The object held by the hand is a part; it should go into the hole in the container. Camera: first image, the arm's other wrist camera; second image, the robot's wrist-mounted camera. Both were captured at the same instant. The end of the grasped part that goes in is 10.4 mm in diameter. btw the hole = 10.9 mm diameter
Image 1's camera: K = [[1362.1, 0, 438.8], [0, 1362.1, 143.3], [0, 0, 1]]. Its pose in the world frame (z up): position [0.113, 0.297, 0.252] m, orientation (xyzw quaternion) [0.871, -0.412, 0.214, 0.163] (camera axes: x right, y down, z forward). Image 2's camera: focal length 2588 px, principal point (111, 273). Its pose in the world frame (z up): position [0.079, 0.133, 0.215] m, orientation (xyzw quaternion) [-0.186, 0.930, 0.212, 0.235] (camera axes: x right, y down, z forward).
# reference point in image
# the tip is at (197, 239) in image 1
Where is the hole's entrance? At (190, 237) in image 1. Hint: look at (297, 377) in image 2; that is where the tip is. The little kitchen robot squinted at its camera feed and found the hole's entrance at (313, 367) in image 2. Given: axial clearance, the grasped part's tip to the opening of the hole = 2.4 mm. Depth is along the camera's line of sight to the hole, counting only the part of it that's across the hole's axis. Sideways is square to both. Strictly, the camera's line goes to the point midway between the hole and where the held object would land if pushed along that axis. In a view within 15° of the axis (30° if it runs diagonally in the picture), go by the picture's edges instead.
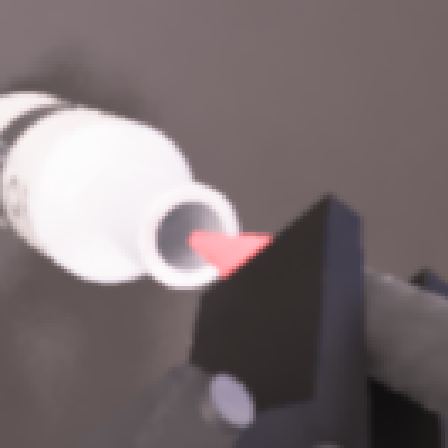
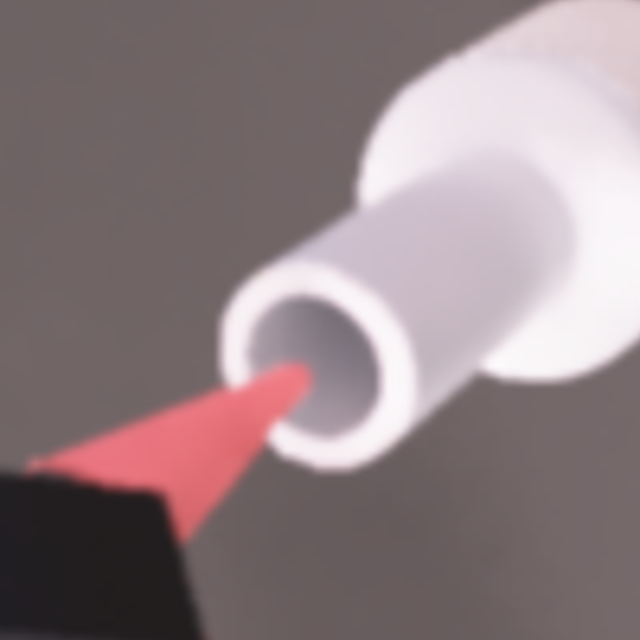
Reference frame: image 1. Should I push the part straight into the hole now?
Yes. It's lined up and straight, so push it straight in.
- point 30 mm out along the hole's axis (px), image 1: (274, 276)
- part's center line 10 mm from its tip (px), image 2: (227, 428)
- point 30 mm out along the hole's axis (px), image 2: (86, 535)
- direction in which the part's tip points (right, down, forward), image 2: [0.52, -0.30, 0.80]
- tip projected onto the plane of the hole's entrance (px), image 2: (313, 365)
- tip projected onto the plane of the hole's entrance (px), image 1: (191, 237)
